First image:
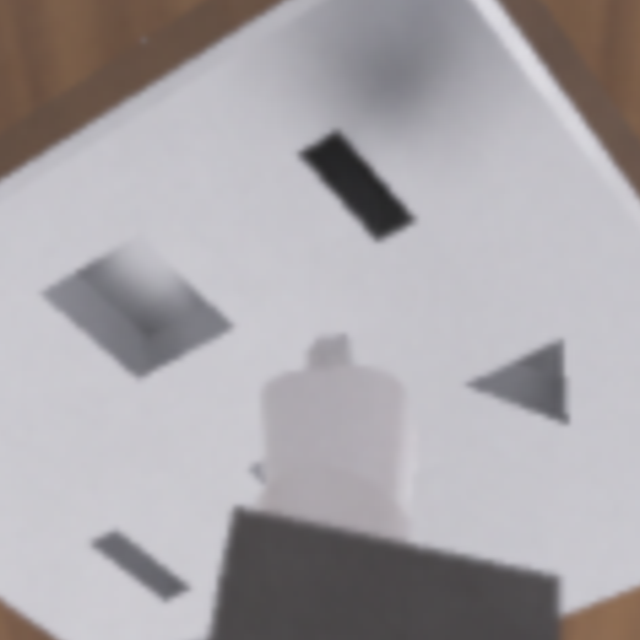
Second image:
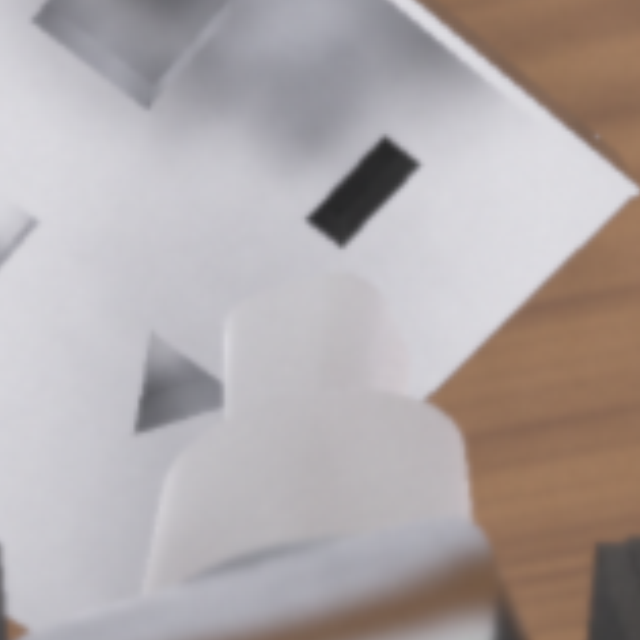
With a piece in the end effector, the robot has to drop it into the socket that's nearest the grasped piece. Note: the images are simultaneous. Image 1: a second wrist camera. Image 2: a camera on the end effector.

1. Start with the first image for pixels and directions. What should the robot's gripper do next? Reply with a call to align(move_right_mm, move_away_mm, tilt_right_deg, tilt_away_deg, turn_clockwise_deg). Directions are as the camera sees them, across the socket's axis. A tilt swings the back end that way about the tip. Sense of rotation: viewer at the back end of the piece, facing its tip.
align(-0.5, -4.4, -5, -3, -29)

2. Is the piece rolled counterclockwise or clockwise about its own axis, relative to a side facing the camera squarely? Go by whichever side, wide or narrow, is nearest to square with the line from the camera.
counterclockwise
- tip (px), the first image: [340, 364]
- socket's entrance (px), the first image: [358, 187]
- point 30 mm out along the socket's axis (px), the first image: [328, 416]
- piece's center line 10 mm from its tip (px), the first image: [339, 450]
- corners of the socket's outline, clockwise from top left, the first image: [300, 154], [337, 132], [414, 220], [377, 239]
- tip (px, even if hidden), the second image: [319, 299]
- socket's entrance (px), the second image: [363, 192]
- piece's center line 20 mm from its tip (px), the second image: [312, 468]
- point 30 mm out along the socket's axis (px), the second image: [380, 363]
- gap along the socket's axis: 19 mm
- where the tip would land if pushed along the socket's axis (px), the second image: [317, 200]
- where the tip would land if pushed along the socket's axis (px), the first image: [358, 226]

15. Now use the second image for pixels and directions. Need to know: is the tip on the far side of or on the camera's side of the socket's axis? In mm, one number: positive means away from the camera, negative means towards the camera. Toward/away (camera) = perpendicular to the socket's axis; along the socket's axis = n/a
1

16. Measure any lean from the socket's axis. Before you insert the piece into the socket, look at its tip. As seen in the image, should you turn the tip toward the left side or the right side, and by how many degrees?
The left side, 2 degrees

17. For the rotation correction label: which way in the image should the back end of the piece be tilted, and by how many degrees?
Right, 2°
